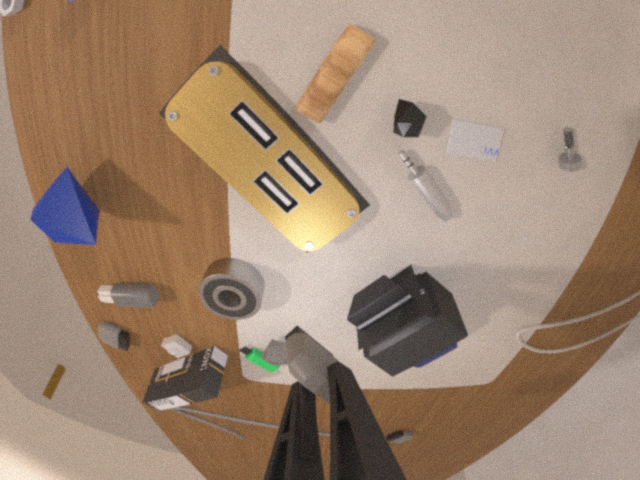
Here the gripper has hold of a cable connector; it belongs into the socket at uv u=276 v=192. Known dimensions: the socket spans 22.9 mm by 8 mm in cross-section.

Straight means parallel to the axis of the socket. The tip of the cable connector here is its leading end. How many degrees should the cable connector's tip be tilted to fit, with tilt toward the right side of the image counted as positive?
8°
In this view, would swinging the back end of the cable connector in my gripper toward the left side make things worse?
No
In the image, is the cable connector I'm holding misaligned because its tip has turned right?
No
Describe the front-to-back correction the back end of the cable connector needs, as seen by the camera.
Leaning away from the camera
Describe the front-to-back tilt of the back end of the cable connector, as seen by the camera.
Leaning toward the camera
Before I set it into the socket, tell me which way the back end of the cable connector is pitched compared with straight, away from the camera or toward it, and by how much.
Toward the camera by 20°
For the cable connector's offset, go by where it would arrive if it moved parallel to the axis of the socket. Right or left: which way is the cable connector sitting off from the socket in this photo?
right
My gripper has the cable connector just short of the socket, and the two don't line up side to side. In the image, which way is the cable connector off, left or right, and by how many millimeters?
Right, 16.4 mm
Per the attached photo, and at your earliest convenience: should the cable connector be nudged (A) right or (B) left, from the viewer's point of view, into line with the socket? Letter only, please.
B
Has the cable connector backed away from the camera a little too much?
Yes
